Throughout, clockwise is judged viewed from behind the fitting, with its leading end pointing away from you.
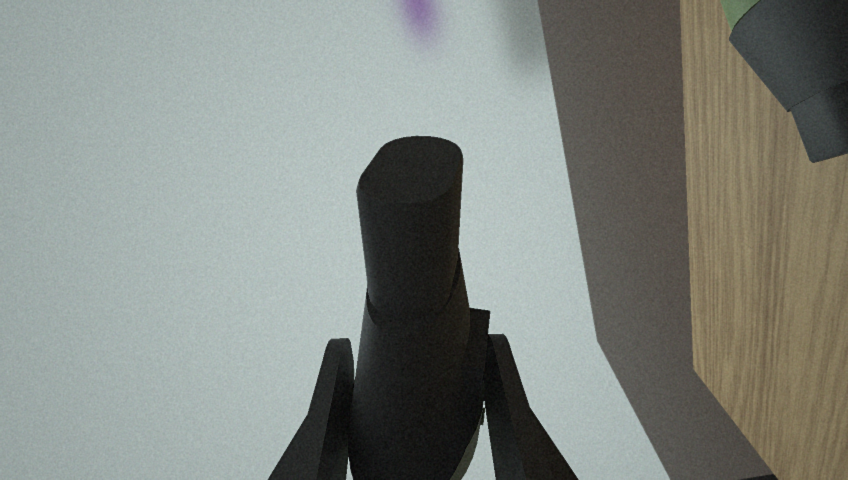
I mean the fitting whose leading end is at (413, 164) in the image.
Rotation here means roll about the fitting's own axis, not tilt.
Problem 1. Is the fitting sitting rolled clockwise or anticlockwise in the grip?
Anticlockwise

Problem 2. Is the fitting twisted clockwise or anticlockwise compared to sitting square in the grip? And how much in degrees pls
Anticlockwise, 13.5°
